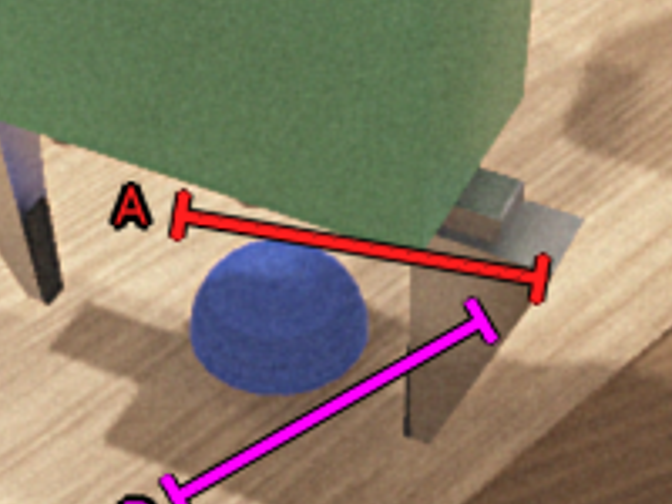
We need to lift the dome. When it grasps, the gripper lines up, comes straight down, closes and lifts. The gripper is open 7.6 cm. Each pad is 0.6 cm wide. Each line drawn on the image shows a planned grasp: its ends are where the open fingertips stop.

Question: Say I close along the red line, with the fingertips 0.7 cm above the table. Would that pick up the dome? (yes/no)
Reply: no
